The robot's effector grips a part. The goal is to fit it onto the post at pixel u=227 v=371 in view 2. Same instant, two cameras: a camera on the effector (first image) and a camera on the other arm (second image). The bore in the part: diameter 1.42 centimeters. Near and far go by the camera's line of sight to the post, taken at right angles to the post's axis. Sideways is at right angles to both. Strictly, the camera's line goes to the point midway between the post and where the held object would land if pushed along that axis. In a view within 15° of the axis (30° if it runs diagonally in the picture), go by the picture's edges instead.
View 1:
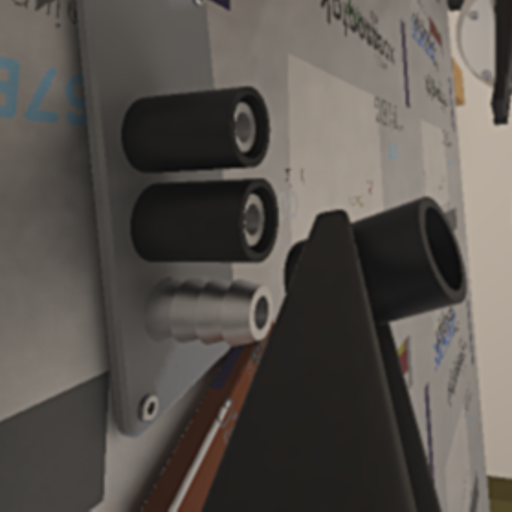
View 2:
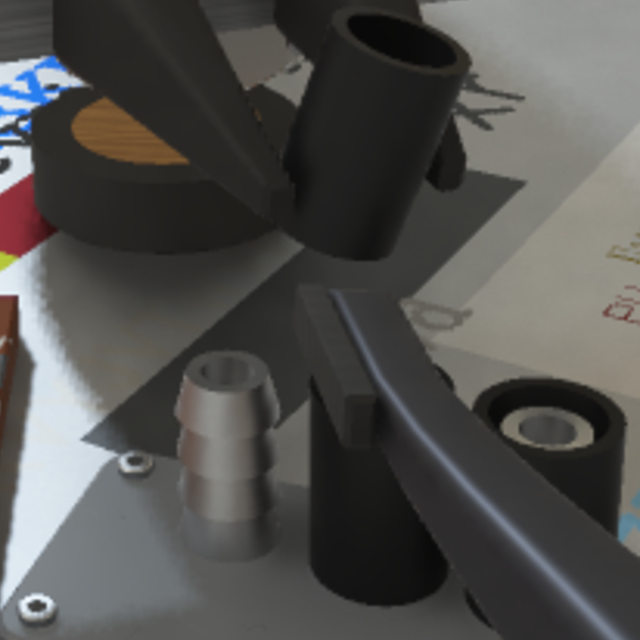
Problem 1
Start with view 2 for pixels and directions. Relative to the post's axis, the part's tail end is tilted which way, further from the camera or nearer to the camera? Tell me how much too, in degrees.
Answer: 1° nearer
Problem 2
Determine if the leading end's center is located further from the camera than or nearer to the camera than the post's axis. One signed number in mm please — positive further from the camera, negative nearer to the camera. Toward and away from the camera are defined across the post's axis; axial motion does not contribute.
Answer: 8
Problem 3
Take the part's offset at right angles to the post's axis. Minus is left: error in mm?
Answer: 13 mm
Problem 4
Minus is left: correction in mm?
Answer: -13 mm
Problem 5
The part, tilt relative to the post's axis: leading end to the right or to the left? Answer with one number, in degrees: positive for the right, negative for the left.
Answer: -18
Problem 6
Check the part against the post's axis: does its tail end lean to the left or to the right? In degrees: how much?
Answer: 18° right
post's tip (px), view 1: (261, 312)
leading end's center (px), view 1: (311, 288)
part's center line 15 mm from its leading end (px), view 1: (380, 267)
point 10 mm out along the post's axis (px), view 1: (303, 314)
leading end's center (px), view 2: (329, 223)
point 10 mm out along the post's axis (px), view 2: (226, 304)
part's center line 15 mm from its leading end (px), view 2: (367, 125)
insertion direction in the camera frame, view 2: [0.07, 0.92, 0.38]
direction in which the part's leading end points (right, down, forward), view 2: [-0.24, 0.87, 0.44]
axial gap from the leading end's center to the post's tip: 18 mm
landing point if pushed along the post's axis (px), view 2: (328, 341)
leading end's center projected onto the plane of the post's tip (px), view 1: (229, 287)
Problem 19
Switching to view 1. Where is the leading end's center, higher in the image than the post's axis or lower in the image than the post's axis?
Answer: higher
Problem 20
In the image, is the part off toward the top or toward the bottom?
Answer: Top
